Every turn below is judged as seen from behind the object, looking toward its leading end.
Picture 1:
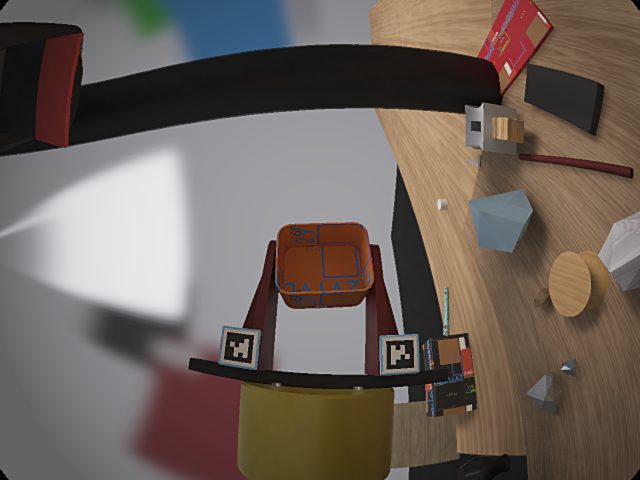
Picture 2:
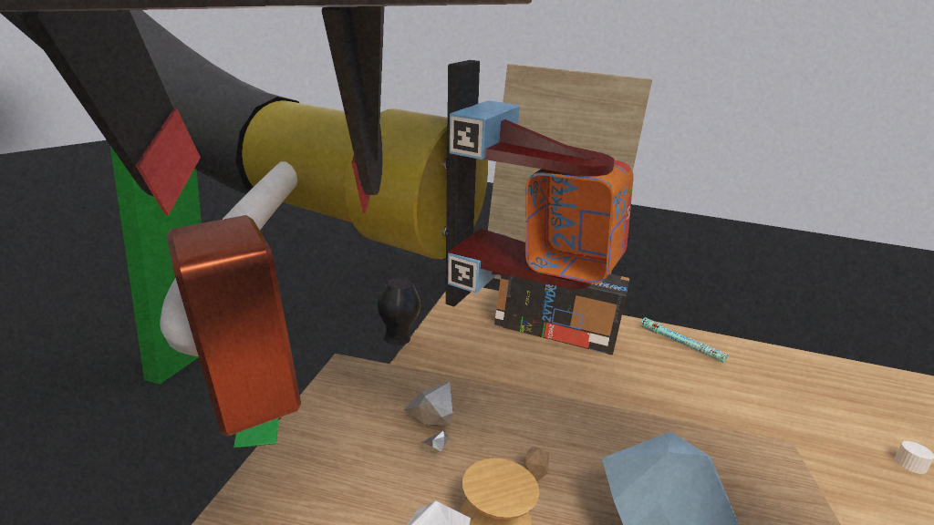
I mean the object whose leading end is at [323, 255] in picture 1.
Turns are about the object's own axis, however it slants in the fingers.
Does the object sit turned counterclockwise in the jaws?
No
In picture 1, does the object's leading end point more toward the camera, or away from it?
Toward
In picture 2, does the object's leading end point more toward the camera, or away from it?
Toward
